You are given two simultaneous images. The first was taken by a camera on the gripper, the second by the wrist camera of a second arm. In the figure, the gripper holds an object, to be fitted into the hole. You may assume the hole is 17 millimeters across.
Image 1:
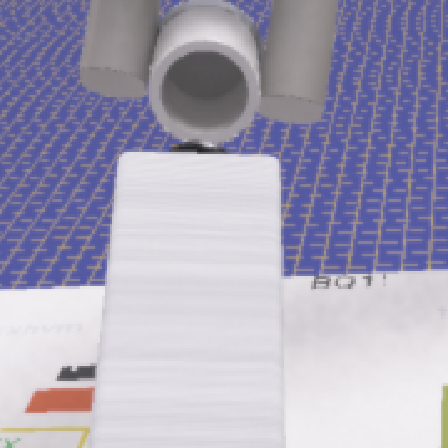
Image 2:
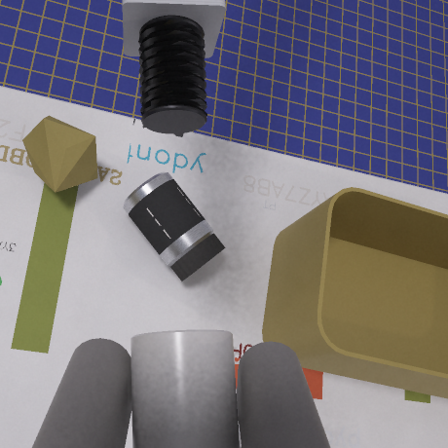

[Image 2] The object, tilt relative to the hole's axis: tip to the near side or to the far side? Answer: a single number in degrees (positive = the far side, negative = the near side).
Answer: 6

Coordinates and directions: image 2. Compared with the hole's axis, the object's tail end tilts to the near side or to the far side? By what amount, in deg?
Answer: 6° to the near side
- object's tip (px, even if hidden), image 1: [199, 187]
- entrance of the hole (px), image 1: [204, 93]
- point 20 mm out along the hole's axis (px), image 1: [203, 127]
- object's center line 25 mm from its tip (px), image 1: [197, 236]
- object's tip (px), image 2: [174, 122]
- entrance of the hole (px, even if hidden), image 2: [181, 334]
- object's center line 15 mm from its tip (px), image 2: [172, 62]
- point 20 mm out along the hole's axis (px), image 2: [178, 244]
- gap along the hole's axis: 49 mm
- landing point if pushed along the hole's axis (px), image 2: [183, 334]
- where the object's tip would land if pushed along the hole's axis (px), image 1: [203, 92]

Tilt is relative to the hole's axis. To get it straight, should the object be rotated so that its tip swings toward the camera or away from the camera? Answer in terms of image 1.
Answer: Toward the camera

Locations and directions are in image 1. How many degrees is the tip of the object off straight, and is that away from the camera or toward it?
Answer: 6°, away from the camera
